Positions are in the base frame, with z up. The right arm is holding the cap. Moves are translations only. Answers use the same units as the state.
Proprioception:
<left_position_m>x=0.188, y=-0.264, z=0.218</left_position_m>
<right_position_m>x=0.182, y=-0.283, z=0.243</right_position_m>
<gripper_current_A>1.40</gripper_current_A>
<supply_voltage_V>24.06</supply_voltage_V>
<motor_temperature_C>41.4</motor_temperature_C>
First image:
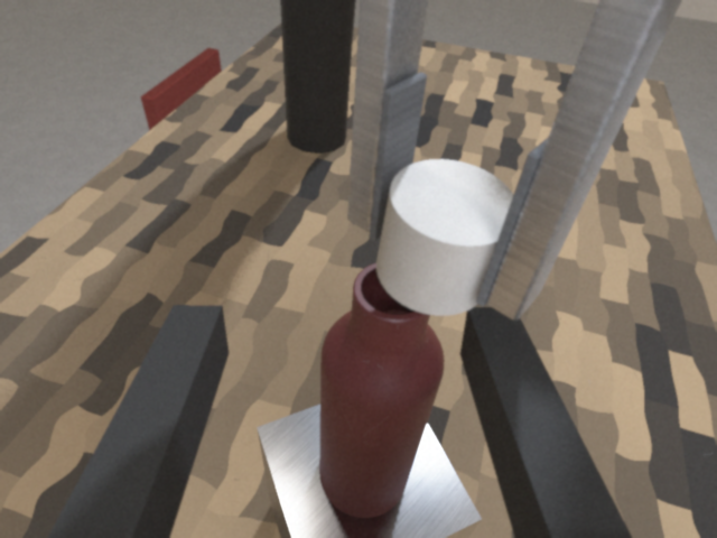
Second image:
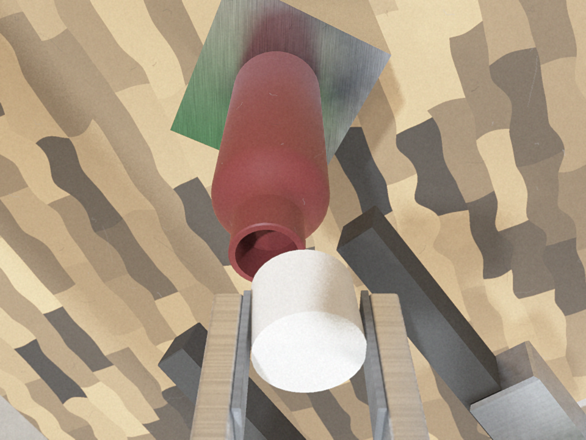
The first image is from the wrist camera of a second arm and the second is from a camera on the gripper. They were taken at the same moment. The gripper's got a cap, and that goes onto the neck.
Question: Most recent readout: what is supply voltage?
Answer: 24.06 V
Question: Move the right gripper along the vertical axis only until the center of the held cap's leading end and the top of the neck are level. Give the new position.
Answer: x=0.182, y=-0.283, z=0.229
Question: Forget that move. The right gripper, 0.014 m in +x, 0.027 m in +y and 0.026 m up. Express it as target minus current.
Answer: x=0.014, y=0.027, z=0.026
